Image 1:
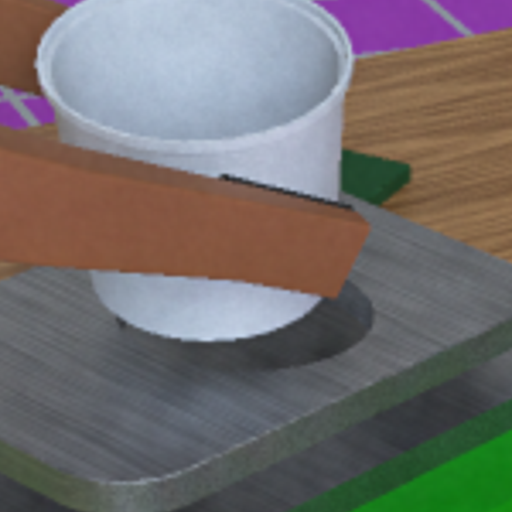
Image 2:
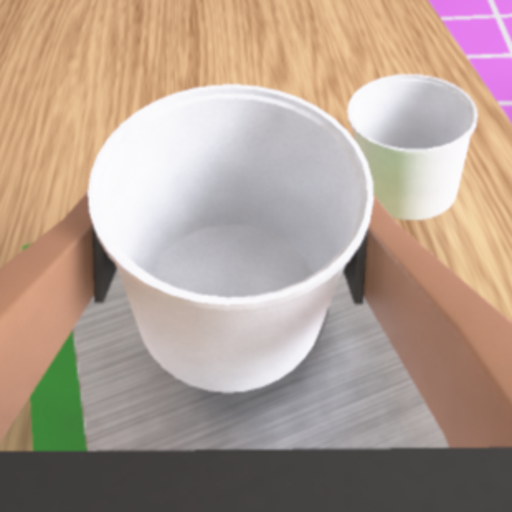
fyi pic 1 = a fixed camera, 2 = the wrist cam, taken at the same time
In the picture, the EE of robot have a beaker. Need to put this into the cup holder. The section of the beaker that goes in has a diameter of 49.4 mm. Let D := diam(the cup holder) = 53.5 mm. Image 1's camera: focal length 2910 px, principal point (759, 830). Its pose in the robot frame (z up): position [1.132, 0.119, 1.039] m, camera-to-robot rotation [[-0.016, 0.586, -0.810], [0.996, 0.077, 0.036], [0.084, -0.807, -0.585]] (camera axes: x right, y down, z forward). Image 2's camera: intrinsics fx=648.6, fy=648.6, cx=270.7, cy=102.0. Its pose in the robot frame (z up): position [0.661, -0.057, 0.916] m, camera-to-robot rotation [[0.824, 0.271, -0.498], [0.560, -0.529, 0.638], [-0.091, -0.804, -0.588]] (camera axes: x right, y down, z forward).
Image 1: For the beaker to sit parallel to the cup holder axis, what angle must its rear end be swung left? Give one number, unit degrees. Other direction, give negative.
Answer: -2.5

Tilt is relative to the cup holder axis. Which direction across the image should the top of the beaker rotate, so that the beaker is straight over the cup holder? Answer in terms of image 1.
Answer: Right

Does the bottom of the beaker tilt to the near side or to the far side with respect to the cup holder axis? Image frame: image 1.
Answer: Far side

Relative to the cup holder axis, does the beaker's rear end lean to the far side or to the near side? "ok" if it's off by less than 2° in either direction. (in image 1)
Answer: Near side

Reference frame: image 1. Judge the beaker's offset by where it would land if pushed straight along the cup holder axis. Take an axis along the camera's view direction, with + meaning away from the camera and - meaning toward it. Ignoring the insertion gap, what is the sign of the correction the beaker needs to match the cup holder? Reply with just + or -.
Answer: +

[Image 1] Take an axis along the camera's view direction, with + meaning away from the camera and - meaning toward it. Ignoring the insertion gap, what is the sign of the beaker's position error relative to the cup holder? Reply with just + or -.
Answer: -

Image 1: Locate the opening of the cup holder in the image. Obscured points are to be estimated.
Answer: (245, 311)

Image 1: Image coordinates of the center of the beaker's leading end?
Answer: (213, 267)

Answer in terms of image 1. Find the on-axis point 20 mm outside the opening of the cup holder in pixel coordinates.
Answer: (244, 222)

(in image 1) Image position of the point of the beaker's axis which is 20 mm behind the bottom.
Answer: (206, 185)

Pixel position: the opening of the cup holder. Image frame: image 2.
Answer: (235, 303)

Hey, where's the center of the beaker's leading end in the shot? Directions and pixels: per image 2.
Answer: (230, 299)

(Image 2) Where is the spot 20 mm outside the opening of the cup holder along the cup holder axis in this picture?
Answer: (226, 256)

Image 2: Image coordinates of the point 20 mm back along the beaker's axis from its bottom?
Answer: (231, 255)

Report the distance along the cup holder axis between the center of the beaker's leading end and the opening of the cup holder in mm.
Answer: 12 mm

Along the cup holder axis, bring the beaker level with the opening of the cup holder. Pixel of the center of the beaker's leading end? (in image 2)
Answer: (235, 325)

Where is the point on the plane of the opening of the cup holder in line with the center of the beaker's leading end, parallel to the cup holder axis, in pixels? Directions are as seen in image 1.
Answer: (214, 318)
